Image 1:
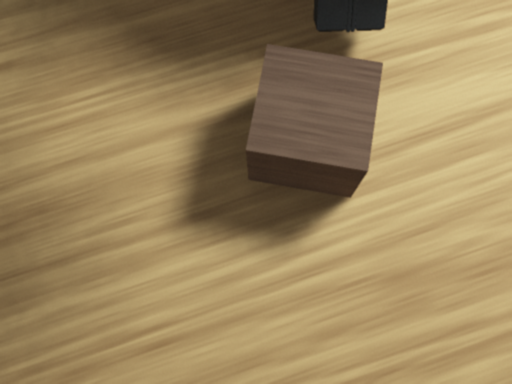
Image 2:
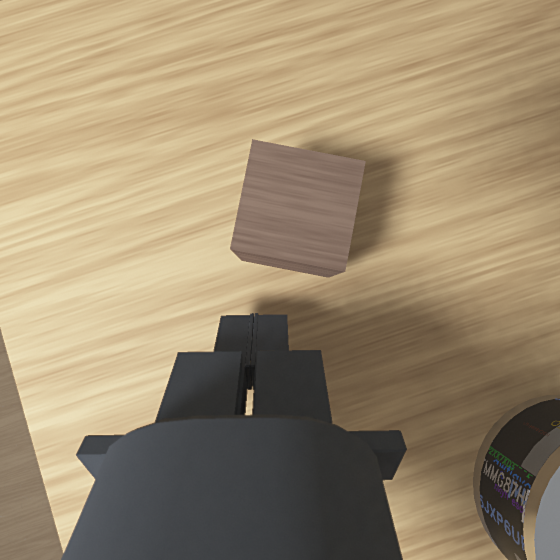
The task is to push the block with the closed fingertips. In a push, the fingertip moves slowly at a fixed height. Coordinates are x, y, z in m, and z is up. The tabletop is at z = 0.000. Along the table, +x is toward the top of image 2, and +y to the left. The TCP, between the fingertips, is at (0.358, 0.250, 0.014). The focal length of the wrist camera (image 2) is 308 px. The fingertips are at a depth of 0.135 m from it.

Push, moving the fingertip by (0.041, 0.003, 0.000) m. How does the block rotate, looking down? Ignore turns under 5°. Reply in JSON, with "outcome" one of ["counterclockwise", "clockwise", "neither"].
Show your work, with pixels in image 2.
The push goes from (255, 324) to (247, 231).
In image 2, it goes mostly up.
The center of mass is at (295, 217).
The push's line passes left of the center of mass.
Pushing up, left of the center of mass, turns it clockwise.
Answer: {"outcome": "clockwise"}
